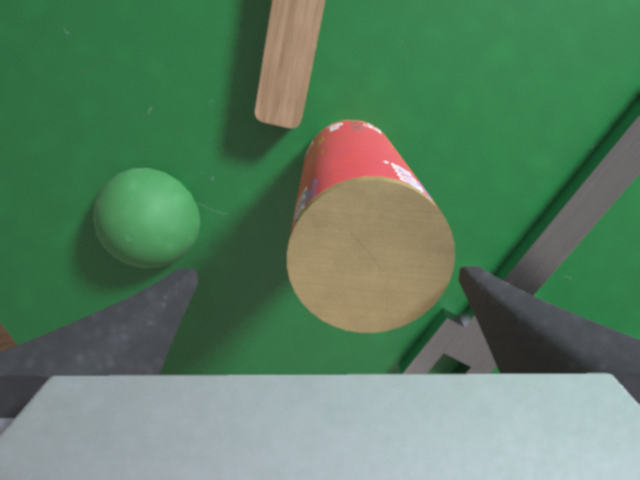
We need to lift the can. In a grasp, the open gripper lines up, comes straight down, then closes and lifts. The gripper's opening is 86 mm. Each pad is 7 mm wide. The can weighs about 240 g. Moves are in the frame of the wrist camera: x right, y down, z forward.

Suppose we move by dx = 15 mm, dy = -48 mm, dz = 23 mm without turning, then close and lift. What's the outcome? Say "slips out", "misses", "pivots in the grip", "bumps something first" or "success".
slips out

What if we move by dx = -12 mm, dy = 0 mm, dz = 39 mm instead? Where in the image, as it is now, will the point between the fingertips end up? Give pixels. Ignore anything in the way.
(297, 267)

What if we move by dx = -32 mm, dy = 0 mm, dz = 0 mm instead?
(230, 275)

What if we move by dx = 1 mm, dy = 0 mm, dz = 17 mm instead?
(329, 271)

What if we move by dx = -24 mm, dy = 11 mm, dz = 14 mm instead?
(260, 301)

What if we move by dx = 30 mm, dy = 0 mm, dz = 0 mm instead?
(418, 275)

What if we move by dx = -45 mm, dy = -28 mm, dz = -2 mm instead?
(188, 188)

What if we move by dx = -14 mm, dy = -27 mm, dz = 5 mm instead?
(287, 194)

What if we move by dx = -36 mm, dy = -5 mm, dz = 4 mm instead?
(221, 260)
